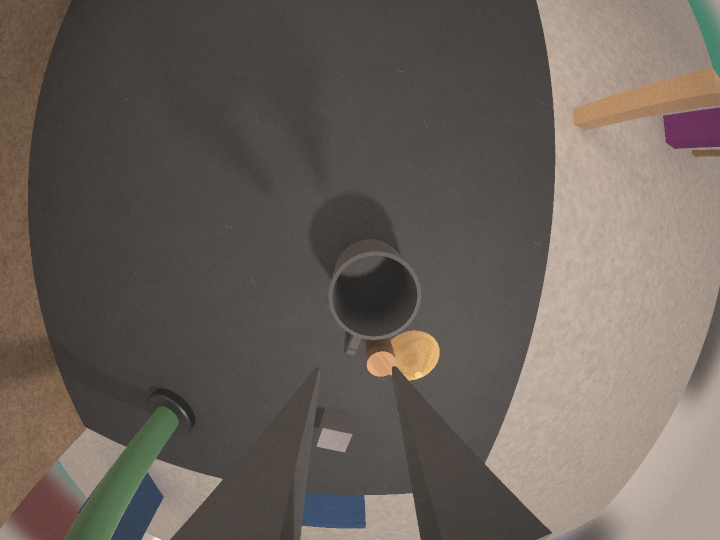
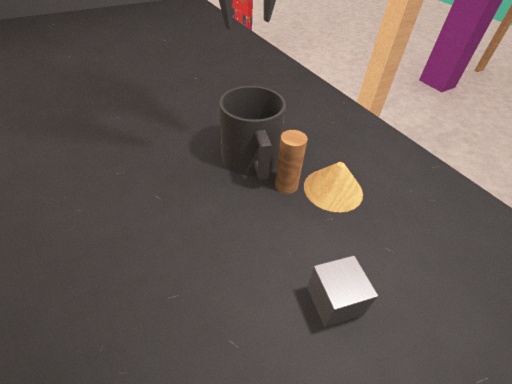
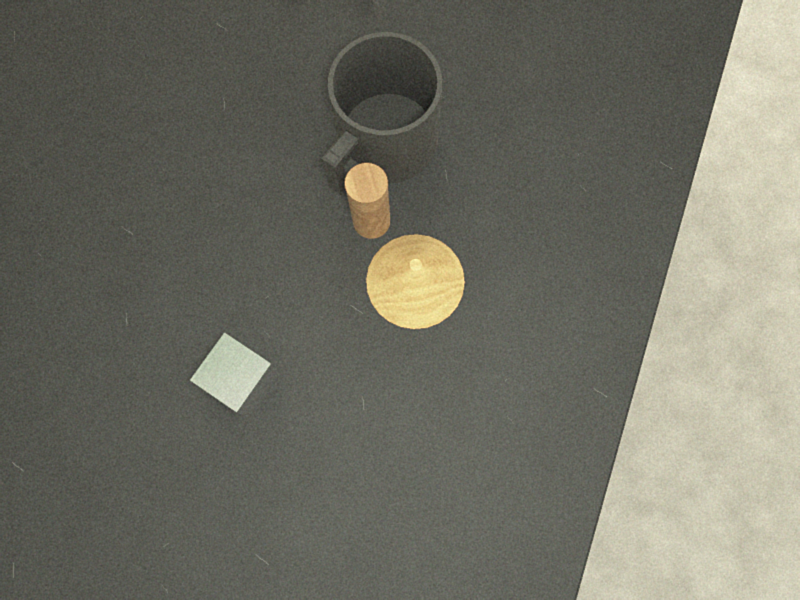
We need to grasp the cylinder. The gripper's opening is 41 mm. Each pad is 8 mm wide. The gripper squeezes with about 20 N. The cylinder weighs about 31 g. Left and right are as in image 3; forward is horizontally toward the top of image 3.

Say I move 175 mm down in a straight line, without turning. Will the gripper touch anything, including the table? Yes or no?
Yes
